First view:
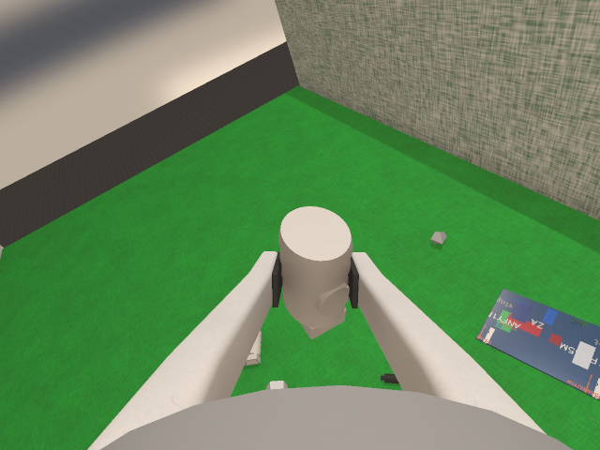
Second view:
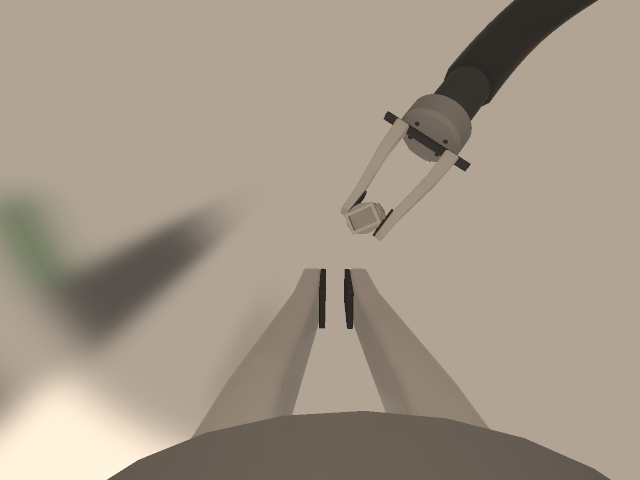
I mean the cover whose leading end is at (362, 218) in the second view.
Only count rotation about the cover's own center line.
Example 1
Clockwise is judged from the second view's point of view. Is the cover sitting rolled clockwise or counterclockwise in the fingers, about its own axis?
clockwise
